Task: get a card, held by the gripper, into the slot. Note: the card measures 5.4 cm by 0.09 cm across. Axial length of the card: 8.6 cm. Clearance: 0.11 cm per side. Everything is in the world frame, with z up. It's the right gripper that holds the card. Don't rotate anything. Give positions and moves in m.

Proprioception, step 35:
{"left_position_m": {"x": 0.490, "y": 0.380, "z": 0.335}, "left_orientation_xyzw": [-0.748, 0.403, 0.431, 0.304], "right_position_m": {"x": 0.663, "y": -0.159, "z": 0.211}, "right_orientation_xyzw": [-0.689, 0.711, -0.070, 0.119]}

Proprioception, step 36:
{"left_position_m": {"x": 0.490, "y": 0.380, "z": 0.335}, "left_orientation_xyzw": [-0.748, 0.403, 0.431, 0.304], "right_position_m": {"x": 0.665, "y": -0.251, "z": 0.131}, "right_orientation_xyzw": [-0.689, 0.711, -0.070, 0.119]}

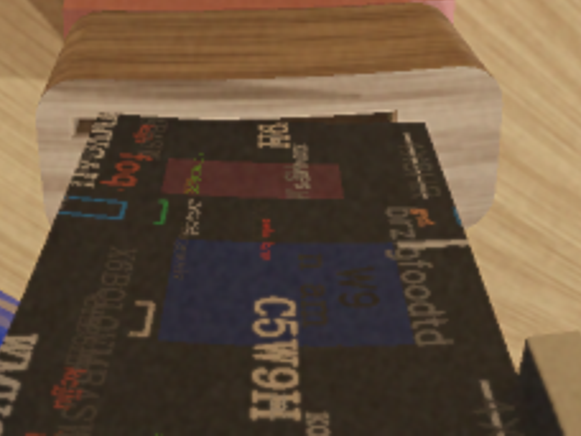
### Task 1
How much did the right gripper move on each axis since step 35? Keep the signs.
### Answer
{"x": 0.002, "y": -0.092, "z": -0.080}
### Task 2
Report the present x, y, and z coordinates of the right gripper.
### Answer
{"x": 0.665, "y": -0.251, "z": 0.131}
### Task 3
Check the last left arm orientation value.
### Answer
[-0.748, 0.403, 0.431, 0.304]
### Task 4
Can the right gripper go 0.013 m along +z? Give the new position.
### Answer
{"x": 0.665, "y": -0.251, "z": 0.144}
